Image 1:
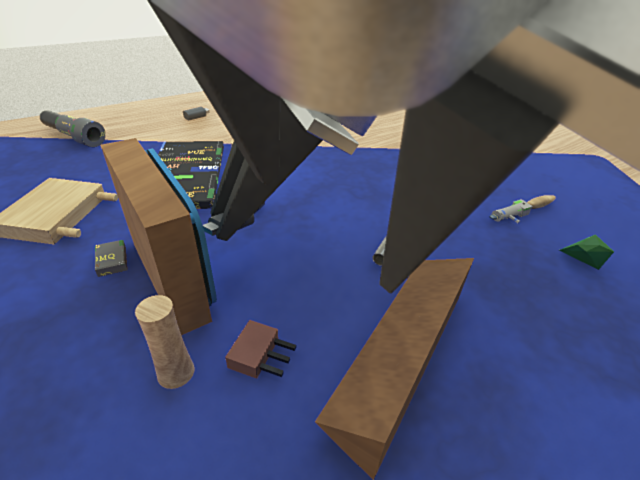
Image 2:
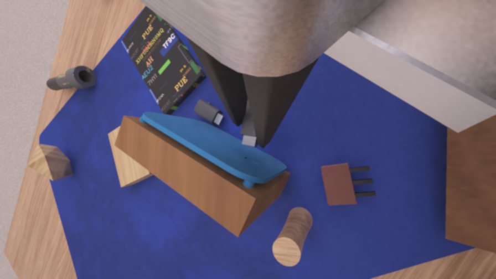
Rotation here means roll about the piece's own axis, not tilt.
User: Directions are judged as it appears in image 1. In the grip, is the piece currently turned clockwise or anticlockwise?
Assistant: anticlockwise
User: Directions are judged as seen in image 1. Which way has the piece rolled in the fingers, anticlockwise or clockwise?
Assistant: anticlockwise
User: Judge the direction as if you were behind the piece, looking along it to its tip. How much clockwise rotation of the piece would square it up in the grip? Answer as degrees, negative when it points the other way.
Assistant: -11.1
